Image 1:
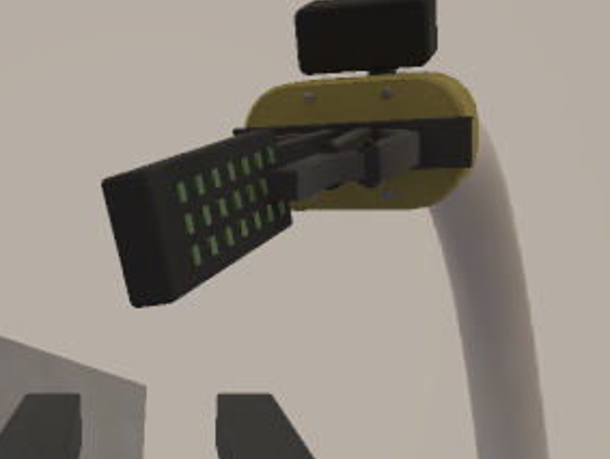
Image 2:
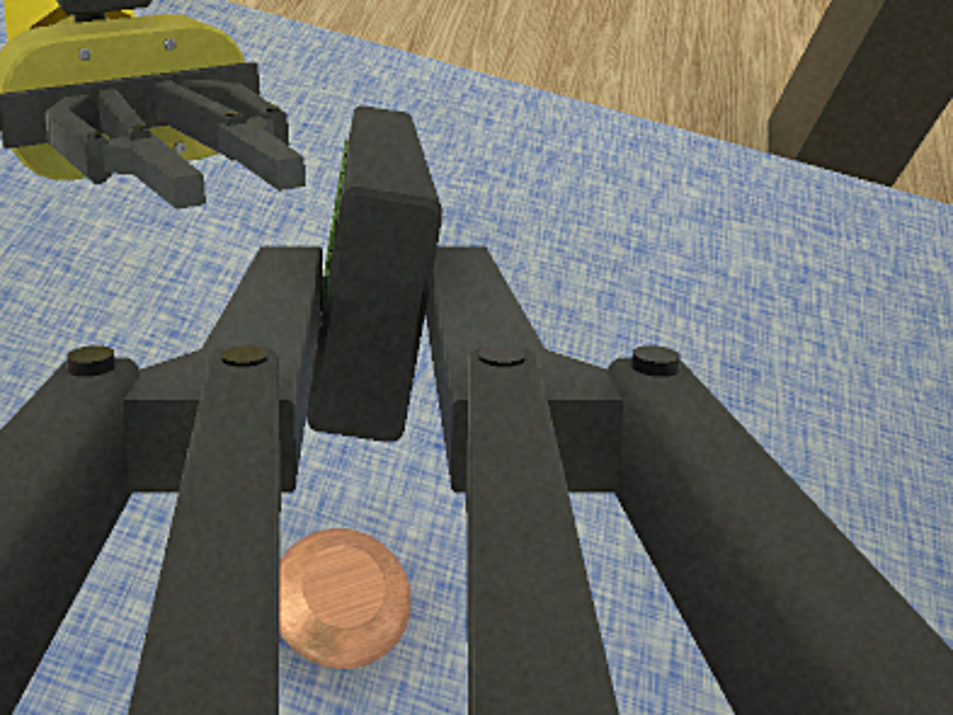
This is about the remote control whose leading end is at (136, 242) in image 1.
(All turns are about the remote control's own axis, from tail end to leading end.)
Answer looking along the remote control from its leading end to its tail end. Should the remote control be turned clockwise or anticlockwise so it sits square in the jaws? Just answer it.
clockwise

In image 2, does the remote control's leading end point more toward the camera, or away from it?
away
